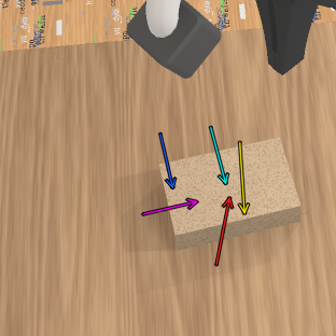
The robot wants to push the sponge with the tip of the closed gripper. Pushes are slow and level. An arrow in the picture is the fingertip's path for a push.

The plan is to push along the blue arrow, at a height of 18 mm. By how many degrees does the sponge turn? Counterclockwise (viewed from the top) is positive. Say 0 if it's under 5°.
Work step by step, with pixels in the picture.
The push goes from (160, 133) to (172, 187).
In the picture, it goes mostly down.
The center of mass is at (229, 193).
The push's line passes left of the center of mass.
Pushing down, left of the center of mass, turns it counterclockwise.
Answer: 19
